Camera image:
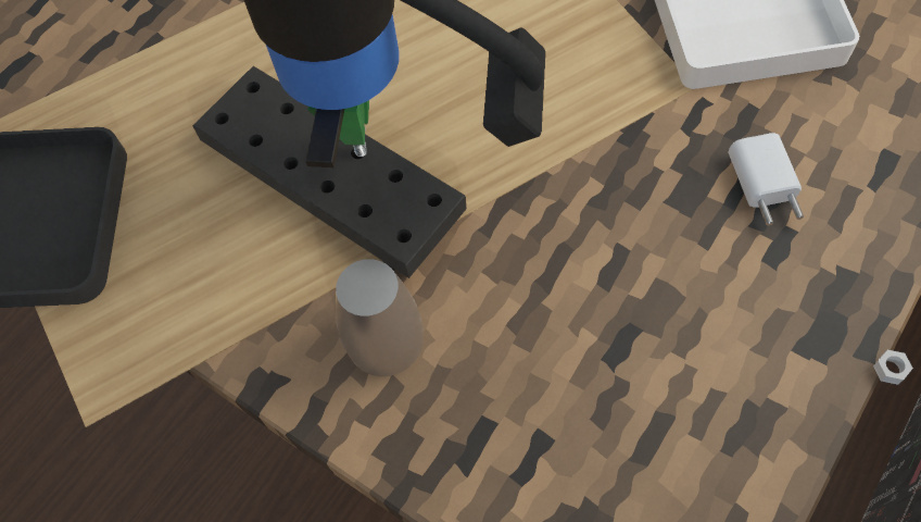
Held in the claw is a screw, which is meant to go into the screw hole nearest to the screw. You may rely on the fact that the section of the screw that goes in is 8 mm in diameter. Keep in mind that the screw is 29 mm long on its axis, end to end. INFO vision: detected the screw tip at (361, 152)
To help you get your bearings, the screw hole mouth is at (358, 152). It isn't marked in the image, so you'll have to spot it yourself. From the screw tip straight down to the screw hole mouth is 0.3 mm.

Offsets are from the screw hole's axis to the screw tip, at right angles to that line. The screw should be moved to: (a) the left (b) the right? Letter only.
a
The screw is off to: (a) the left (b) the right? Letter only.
b
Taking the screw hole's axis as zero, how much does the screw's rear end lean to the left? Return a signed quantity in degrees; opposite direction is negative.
-1
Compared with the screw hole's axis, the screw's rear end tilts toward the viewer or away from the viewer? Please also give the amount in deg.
Hard to tell from this view: probably between 5° toward and 27° away. I'd look again from closer, or from another side.
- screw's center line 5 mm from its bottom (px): (360, 147)
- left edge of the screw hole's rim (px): (351, 154)
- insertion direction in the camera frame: [0.05, 0.45, 0.89]
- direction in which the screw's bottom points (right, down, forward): [0.05, 0.49, 0.87]
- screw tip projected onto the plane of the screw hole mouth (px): (361, 152)
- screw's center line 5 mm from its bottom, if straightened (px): (360, 147)
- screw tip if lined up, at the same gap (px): (358, 152)
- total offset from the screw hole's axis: 2 mm
